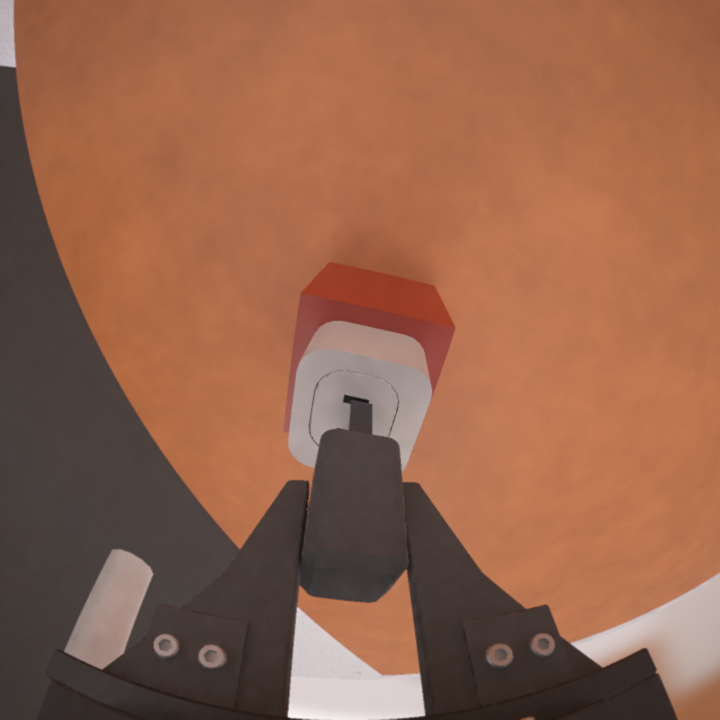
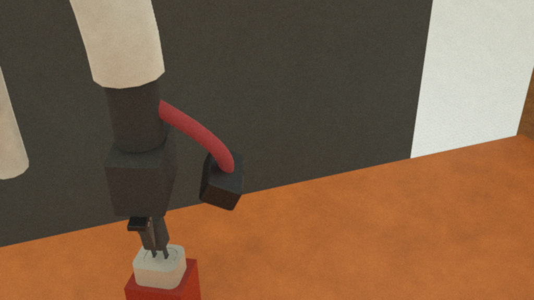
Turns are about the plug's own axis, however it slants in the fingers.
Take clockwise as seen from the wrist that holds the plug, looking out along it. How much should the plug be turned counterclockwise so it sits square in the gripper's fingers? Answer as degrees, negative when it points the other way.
9
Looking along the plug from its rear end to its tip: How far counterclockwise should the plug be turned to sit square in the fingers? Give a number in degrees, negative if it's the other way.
9
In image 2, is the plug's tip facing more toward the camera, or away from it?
away
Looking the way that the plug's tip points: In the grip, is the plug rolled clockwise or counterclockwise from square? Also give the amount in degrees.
clockwise, 9 deg
